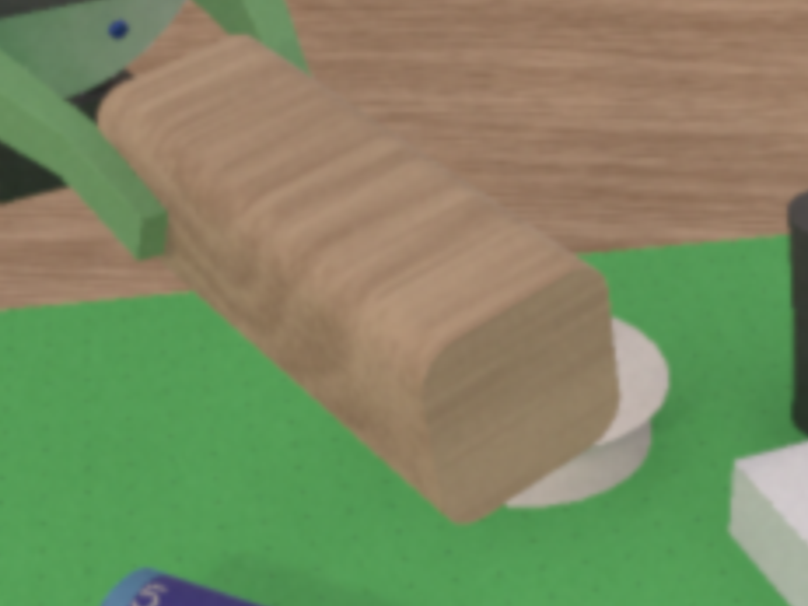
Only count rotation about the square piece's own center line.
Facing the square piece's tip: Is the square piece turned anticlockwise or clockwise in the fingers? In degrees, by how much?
Anticlockwise, 12°
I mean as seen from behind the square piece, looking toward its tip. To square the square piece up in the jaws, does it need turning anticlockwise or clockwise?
Anticlockwise
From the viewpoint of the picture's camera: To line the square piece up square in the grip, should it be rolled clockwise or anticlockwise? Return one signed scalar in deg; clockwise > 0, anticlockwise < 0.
12
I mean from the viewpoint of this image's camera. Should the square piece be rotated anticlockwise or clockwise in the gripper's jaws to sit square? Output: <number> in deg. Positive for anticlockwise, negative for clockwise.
-12
